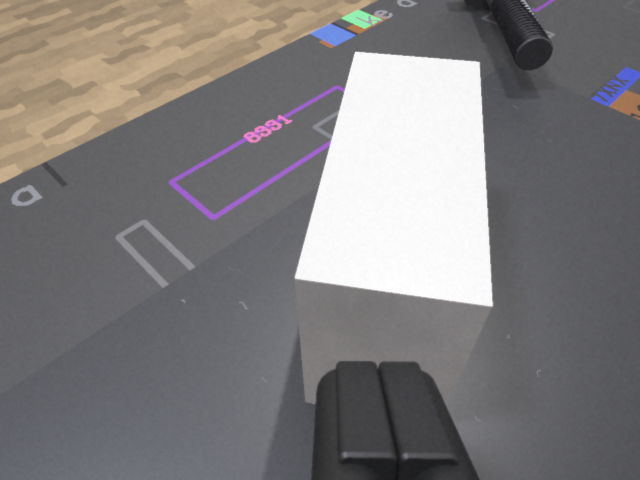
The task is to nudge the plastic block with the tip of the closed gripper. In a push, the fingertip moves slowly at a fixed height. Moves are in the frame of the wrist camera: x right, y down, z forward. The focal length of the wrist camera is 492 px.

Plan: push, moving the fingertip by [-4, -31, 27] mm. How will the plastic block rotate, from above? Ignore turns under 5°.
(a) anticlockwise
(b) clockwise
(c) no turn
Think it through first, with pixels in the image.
The push goes from [376, 410] to [350, 258].
In the image, it goes mostly up.
The center of mass is at [394, 228]. Projected to the push's height, it's at [402, 177].
The push's line passes left of the center of mass.
Pushing up, left of the center of mass, turns it clockwise.
Answer: b

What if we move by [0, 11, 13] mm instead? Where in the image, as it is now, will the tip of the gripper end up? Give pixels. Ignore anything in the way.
[370, 439]

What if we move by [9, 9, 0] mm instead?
[420, 452]

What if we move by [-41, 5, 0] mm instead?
[179, 435]

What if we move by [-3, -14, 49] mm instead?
[349, 310]

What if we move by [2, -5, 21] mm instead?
[376, 360]

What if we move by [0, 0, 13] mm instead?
[370, 391]

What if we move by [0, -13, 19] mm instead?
[367, 329]
